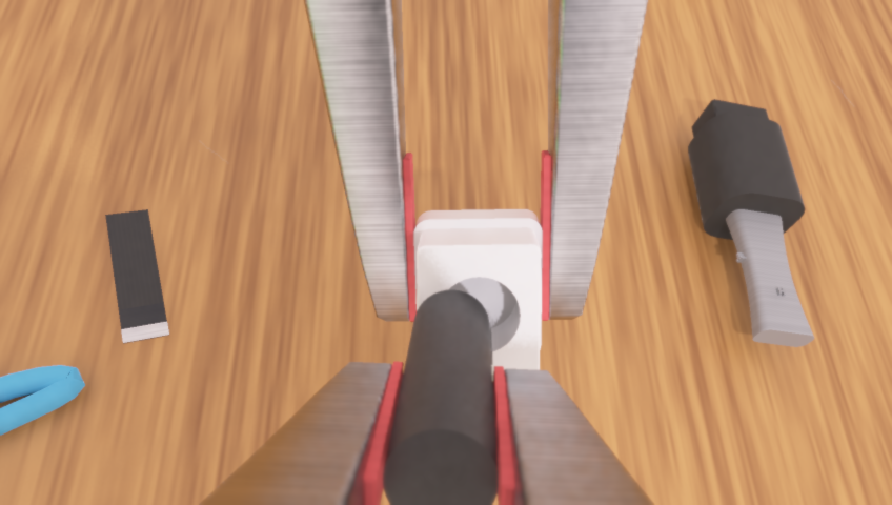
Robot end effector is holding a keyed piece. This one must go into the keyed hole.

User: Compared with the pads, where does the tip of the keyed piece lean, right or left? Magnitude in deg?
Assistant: 0°
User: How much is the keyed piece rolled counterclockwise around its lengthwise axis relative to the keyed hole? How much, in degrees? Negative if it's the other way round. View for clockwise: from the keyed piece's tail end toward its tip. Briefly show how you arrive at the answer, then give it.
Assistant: Across its tip, its midline runs from (414, 324) to (489, 327)
Matched to the keyed hole, that would run from (414, 326) to (489, 325)
So it's rolled about 3° clockwise
Answer: -3
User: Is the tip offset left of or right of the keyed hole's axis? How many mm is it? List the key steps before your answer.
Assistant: Tip at (451, 325), keyed hole at (479, 316)
Gap along the axis ≈ 1.2 mm
Pushed straight in, it lands at (451, 323)
Its miss has a component of 27.2 px left
Scale that way ≈ 5.4 px/mm
Offset = 27.2 / 5.4 = 5.0 mm
Answer: 5.0 mm left
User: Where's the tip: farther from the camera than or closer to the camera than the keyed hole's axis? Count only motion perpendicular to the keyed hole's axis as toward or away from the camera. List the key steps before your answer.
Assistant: Tip at (451, 325), keyed hole at (479, 316)
Gap along the axis ≈ 1.2 mm
Pushed straight in, it lands at (451, 323)
Its miss has a component of 7.8 px farther from the camera
Scale that way ≈ 5.06 px/mm
Offset = 7.8 / 5.06 = 1.5 mm
Answer: farther
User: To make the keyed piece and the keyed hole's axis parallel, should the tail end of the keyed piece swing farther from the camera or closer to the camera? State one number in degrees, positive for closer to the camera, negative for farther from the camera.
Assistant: 0
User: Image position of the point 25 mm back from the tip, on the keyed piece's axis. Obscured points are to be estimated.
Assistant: (447, 386)
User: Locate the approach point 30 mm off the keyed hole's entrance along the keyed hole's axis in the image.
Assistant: (481, 388)
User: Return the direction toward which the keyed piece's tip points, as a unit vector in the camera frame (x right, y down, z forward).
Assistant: [0.03, -0.28, 0.96]
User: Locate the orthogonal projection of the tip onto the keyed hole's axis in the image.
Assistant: (479, 318)
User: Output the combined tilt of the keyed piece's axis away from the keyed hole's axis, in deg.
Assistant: 0
